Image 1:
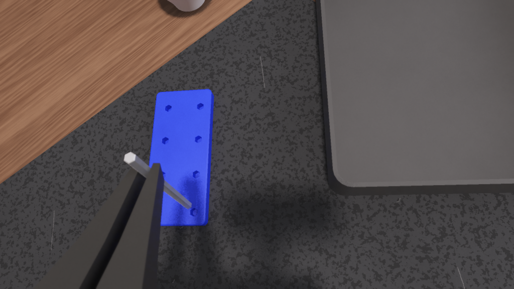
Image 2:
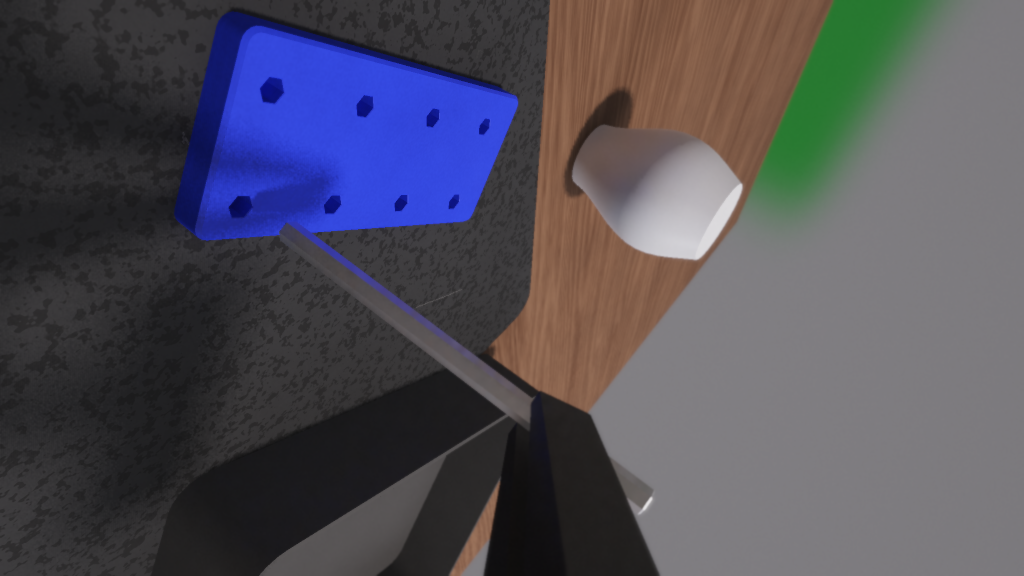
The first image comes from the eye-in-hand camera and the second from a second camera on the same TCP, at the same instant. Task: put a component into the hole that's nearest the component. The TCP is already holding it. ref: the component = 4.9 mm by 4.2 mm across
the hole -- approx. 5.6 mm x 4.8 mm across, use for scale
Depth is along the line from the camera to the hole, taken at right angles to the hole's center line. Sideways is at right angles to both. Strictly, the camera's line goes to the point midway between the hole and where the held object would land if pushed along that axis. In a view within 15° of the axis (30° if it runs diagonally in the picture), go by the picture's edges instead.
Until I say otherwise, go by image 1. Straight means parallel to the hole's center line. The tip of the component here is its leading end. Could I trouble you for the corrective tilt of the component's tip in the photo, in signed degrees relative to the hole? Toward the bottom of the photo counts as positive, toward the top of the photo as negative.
-7°
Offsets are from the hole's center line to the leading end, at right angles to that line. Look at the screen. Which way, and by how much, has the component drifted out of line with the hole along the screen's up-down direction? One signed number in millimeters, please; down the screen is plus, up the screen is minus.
-2.9 mm
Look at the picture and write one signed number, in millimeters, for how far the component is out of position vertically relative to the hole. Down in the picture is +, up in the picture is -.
-2.9 mm
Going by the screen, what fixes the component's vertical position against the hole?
Bring it lower
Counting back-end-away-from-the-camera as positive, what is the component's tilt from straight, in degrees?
-2 degrees
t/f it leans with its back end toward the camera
true
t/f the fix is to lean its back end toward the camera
false
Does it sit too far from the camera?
Yes.
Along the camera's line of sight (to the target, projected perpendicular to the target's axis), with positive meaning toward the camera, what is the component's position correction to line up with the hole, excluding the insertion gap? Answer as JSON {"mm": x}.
{"mm": 1.1}
